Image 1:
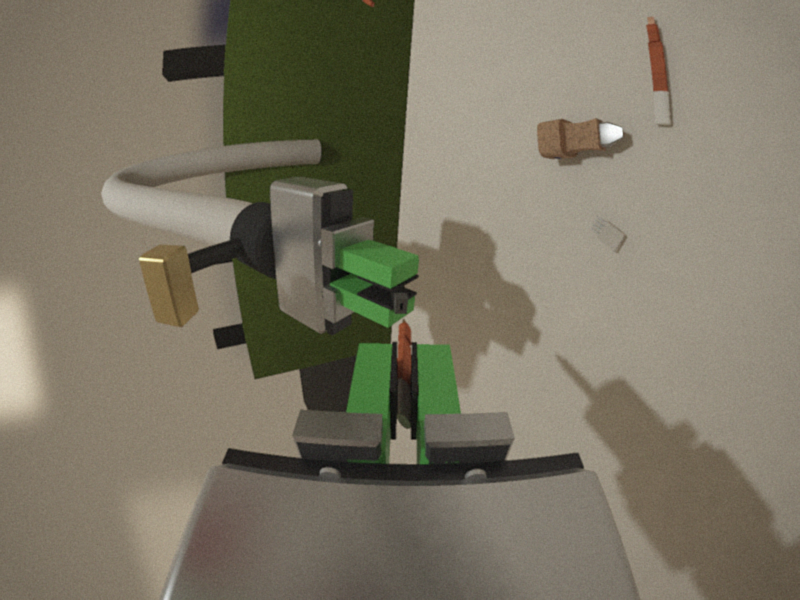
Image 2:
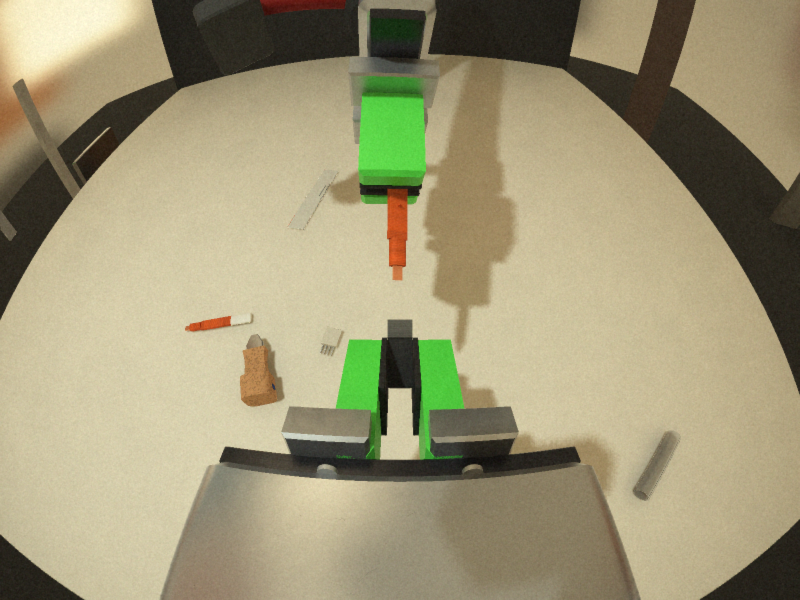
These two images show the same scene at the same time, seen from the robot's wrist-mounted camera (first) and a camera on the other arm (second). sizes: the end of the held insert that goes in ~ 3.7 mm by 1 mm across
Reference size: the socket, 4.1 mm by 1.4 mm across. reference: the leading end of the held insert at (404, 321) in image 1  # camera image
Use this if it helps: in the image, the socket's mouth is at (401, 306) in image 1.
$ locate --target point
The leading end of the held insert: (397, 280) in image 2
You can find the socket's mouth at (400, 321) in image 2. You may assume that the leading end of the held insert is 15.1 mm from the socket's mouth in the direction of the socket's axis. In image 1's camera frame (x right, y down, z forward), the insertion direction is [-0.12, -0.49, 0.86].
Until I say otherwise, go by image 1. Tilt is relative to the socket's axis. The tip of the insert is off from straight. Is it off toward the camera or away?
away
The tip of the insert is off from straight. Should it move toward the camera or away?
toward
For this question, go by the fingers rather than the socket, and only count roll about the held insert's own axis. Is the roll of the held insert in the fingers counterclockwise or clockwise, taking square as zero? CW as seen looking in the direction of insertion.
counterclockwise
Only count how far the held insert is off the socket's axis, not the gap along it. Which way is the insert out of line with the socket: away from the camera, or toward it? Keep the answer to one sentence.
It is out of line toward the camera.
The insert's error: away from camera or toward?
Toward the camera.
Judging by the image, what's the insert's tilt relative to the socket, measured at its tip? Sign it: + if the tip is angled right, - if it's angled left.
8°
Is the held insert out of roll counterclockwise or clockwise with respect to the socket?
counterclockwise
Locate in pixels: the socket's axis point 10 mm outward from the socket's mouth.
(404, 317)
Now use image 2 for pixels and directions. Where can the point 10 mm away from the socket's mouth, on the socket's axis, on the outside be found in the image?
(400, 294)
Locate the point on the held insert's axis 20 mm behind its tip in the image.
(397, 228)
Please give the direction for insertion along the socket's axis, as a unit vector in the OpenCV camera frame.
[0.00, 0.97, -0.23]
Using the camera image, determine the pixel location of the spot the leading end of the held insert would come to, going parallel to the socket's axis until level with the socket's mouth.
(397, 320)
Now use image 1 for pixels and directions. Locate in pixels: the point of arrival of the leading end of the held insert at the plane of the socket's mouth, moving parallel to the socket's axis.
(400, 305)
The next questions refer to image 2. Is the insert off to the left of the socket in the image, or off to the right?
It's off to the left.
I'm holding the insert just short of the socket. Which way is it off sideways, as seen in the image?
Left.
